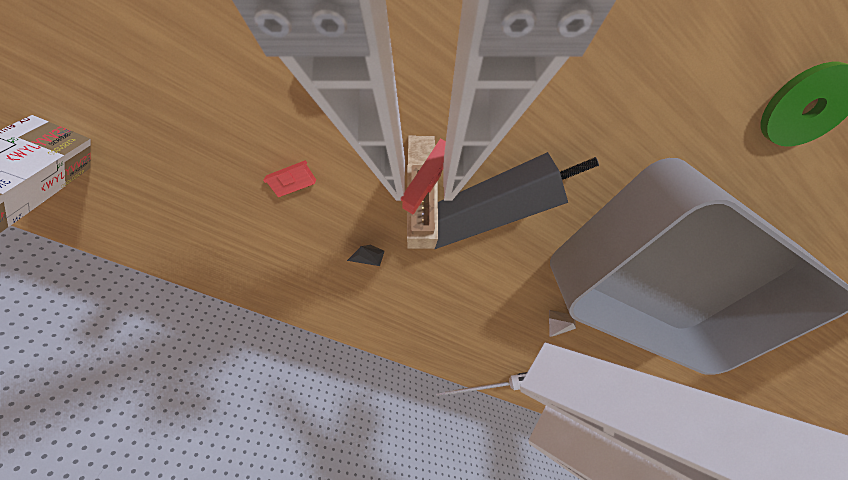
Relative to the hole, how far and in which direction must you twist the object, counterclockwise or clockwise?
Twist it 32° counterclockwise.
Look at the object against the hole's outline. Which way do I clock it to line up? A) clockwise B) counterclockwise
B
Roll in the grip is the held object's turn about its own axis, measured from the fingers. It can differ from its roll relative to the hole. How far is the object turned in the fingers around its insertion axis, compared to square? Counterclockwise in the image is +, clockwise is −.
-32°
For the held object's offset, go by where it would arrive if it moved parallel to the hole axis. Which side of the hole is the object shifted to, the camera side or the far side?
The camera side, 2 mm.
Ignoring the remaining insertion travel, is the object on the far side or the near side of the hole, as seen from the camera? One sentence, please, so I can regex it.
It is on the near side.
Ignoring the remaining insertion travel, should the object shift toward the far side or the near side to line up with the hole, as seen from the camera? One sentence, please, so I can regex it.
It should shift toward the far side.
